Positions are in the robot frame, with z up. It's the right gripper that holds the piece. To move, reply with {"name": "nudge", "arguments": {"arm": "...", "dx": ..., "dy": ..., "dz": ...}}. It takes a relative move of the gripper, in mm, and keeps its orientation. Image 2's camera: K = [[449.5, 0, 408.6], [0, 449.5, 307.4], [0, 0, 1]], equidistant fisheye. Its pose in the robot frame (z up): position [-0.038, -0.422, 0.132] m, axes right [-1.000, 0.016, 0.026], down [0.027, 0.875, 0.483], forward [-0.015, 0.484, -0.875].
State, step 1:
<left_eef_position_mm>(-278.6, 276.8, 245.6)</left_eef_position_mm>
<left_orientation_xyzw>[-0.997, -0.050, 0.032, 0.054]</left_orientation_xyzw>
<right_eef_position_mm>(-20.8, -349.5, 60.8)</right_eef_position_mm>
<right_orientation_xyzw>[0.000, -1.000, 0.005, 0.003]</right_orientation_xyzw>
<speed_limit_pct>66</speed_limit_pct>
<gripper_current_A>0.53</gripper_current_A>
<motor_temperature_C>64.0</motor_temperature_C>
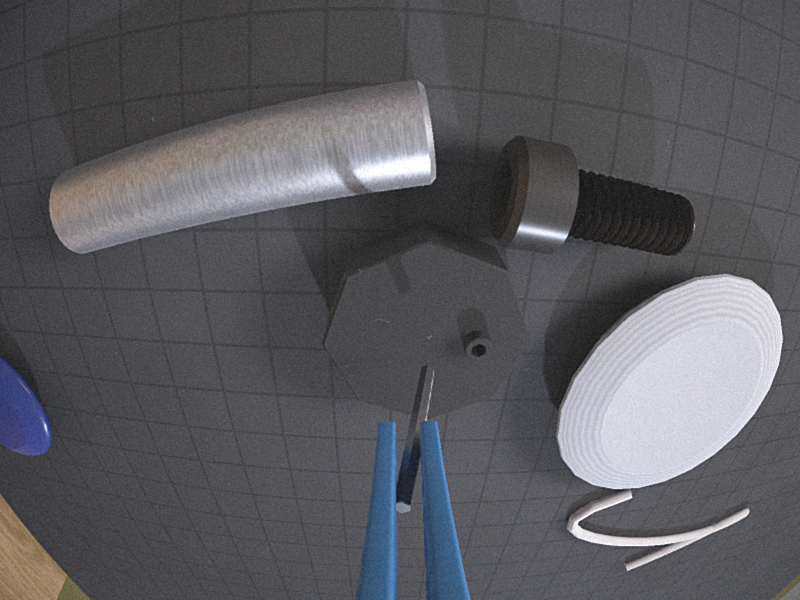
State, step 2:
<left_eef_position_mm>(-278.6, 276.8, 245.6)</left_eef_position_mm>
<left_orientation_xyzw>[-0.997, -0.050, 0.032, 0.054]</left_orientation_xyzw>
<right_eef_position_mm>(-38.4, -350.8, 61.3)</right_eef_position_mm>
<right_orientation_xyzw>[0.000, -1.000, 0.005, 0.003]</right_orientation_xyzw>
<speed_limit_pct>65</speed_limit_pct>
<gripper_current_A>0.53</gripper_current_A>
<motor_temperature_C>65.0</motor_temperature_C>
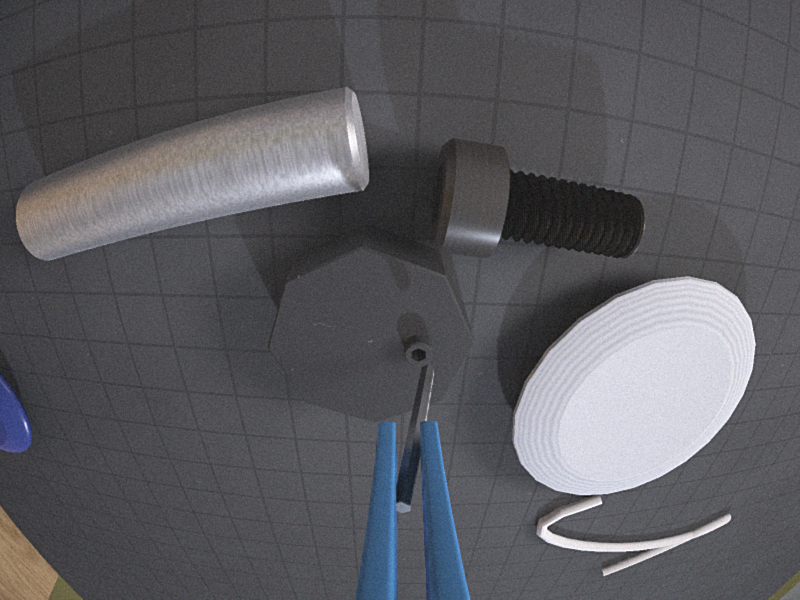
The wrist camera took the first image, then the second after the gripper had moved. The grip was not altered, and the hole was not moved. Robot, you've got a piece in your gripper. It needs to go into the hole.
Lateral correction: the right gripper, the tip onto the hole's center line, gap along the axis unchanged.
{"name": "nudge", "arguments": {"arm": "right", "dx": 2.3, "dy": -0.4, "dz": 0.0}}
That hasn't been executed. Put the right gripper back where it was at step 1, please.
{"name": "nudge", "arguments": {"arm": "right", "dx": 17.6, "dy": 1.3, "dz": -0.5}}
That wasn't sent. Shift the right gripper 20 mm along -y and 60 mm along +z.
{"name": "nudge", "arguments": {"arm": "right", "dx": 0.0, "dy": -20.0, "dz": 60.0}}
